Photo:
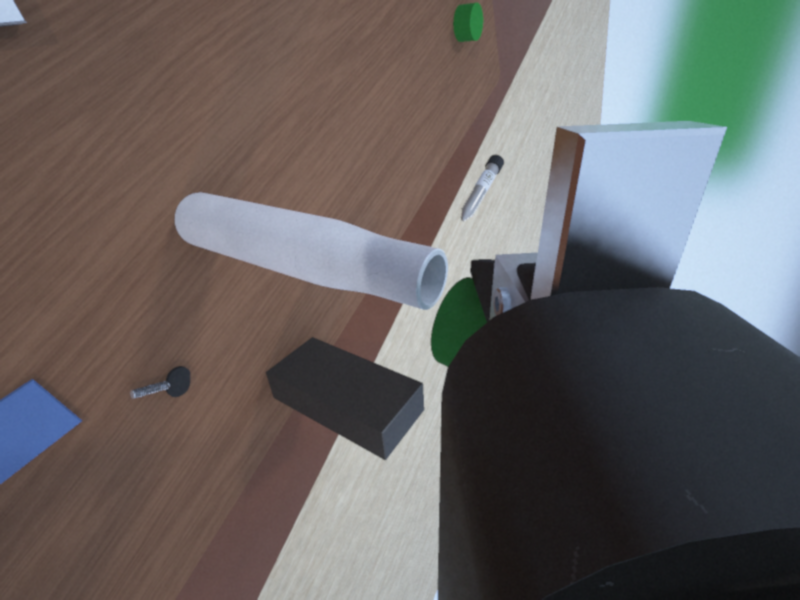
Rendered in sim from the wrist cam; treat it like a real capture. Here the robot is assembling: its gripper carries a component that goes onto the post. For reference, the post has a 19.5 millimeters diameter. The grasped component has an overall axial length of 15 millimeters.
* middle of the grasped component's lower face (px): (456, 320)
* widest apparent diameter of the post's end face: 63 px
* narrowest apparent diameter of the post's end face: 28 px
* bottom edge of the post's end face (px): (425, 310)
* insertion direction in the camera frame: [-0.84, -0.24, 0.49]
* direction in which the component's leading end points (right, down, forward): [-0.78, -0.29, 0.56]

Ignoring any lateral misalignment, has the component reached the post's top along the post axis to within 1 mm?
no
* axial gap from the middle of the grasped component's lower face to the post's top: 12 mm
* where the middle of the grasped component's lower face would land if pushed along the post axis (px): (419, 309)
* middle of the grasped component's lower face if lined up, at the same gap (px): (470, 289)
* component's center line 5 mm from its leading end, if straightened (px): (472, 325)

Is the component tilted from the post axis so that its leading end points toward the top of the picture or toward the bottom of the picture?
up

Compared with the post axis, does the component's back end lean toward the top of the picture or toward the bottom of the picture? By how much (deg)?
down, 3°

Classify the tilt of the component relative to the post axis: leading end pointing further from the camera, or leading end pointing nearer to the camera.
further

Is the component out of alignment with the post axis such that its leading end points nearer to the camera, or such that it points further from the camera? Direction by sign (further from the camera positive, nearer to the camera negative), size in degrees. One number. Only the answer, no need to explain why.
+4

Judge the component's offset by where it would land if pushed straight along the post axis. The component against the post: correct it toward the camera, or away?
away

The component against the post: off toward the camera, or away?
toward the camera
